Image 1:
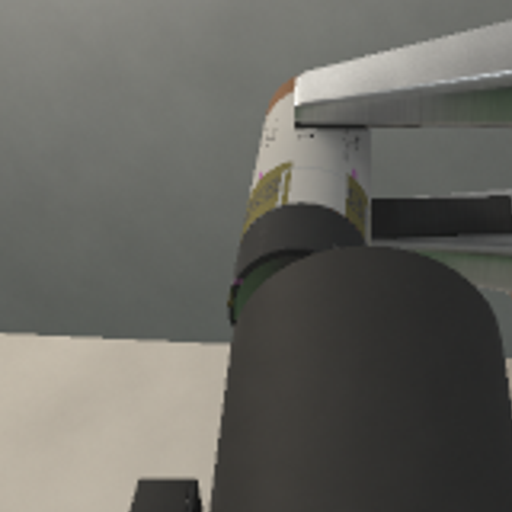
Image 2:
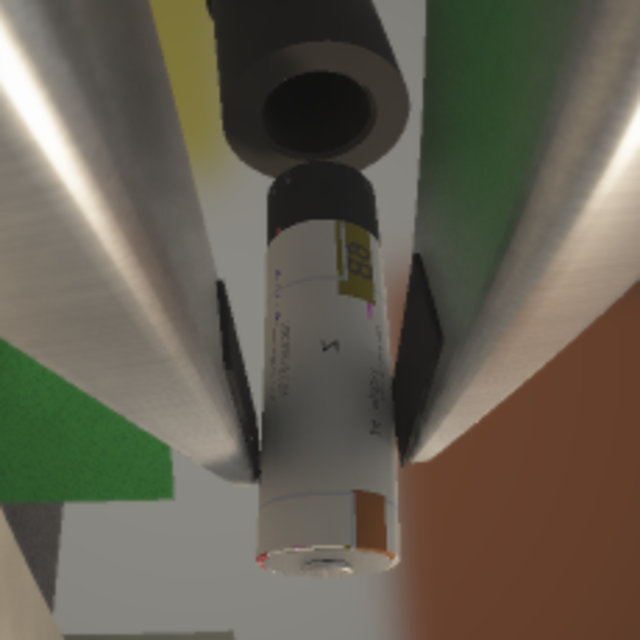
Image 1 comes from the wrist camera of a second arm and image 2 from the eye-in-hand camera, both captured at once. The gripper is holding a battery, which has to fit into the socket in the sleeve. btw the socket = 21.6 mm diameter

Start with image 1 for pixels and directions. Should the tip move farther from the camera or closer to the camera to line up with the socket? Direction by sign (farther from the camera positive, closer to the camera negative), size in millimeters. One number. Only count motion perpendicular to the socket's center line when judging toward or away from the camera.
-1.9
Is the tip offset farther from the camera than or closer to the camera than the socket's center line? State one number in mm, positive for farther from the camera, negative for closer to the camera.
1.9
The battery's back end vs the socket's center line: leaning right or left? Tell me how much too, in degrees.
Right, 1°
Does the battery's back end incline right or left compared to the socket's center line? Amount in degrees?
Right, 1°
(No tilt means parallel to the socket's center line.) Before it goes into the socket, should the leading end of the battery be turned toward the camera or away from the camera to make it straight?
away
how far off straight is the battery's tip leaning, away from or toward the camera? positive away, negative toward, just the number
-6°
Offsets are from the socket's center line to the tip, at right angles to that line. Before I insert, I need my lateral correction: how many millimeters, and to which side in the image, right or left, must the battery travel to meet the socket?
9.7 mm, right
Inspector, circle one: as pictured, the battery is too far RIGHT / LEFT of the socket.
Left
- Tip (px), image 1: (298, 312)
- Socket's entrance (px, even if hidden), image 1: (365, 359)
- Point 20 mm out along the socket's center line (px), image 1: (365, 273)
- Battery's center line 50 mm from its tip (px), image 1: (314, 166)
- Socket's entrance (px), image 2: (317, 118)
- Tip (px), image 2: (321, 197)
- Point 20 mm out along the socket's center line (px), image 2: (333, 192)
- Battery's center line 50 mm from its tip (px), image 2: (328, 438)
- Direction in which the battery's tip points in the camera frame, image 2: [0.07, -0.87, 0.48]
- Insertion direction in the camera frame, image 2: [-0.03, -0.87, 0.48]
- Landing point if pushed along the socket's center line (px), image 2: (312, 153)
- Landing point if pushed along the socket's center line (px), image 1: (295, 367)
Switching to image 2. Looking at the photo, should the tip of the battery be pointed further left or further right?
It should be pointed further left.
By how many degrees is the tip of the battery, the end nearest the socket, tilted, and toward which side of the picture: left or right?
6° to the right
